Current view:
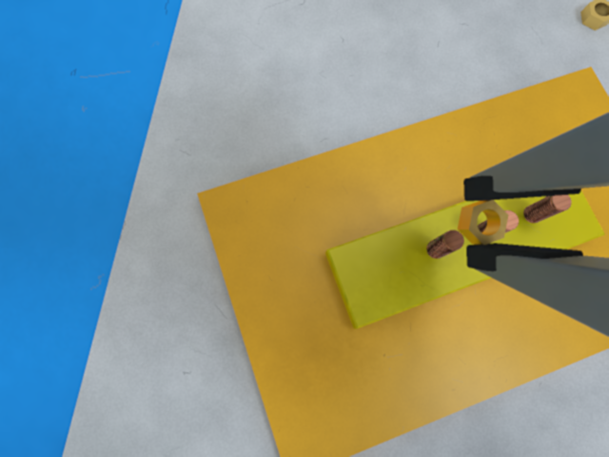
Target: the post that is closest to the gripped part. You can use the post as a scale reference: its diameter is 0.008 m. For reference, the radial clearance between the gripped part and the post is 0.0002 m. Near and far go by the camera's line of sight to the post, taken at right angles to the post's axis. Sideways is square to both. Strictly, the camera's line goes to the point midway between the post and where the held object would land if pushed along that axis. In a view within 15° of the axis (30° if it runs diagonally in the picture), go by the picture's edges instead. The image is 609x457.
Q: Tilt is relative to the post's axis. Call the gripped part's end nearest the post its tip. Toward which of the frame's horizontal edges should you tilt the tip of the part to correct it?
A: Toward the bottom edge
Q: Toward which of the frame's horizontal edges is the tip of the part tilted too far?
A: Toward the top edge
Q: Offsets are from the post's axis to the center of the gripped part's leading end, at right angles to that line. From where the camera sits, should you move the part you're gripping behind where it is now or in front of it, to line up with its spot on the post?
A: In front
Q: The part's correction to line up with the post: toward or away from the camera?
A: Toward
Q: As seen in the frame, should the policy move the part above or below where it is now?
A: Below
